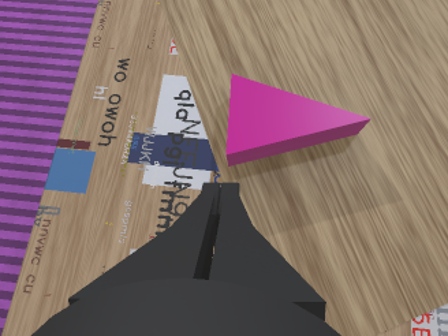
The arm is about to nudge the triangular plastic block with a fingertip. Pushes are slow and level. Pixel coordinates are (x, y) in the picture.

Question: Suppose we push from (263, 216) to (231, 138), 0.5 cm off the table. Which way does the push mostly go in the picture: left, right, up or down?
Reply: up

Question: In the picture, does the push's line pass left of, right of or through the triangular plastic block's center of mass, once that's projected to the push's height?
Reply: Left of it

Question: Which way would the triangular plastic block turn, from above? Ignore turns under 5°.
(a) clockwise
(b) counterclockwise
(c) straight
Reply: a
